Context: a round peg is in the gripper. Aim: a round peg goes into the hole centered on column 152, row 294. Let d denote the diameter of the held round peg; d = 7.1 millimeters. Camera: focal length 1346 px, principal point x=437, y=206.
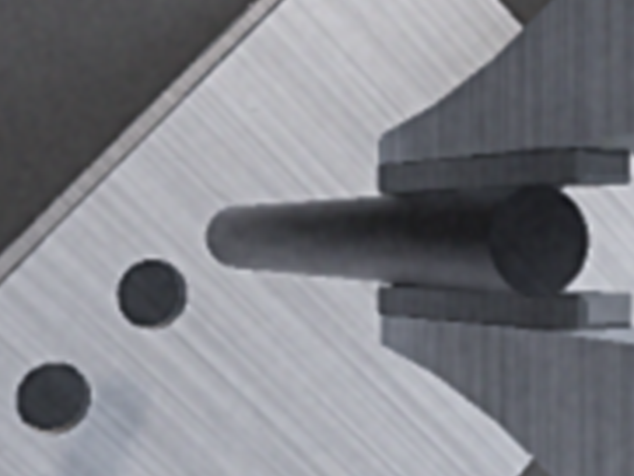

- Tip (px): x=236, y=237
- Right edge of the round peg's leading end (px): x=267, y=237
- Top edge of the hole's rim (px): x=152, y=258
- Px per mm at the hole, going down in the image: 8.0
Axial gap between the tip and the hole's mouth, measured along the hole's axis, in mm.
Unclear from nearly end-on: about 17 to 35 mm. A side view would help.
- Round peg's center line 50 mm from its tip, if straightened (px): x=401, y=235
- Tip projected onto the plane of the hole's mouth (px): x=195, y=237
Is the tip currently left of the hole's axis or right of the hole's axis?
Right
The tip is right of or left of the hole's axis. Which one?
Right
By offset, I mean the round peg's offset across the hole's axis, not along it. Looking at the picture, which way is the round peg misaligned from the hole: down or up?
Up
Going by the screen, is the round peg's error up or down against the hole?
The error is up on the screen.
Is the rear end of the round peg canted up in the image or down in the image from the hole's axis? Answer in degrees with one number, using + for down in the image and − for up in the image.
0.4
